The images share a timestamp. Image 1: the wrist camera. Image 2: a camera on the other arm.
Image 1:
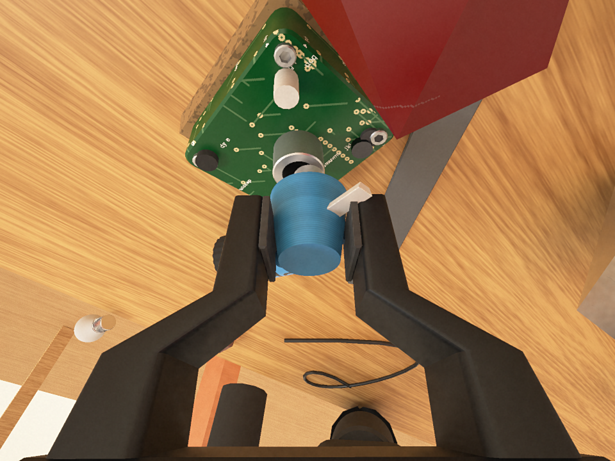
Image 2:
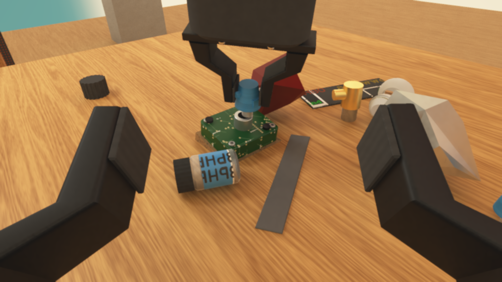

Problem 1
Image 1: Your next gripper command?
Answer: Swing the held component's back end 2.1° right, pivoting on its tip. Shift the held component 3.2 mm left. Then guide it straight in.
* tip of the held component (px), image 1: [309, 176]
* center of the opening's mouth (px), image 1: [298, 174]
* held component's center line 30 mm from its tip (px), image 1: [309, 257]
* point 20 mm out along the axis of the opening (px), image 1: [300, 223]
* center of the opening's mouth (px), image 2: [243, 115]
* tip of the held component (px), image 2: [247, 114]
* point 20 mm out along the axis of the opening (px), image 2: [245, 96]
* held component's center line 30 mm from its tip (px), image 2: [248, 84]
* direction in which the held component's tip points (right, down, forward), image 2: [-0.04, 0.76, 0.65]
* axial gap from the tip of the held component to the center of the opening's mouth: 1.3 mm
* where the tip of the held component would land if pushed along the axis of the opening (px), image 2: [247, 115]
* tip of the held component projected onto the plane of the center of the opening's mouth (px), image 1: [308, 173]
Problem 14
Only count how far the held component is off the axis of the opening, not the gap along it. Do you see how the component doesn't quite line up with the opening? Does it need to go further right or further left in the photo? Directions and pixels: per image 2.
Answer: It needs to go further left.
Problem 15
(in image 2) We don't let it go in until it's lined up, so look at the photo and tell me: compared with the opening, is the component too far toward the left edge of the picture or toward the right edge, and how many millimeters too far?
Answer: Toward the right edge, 3.2 mm
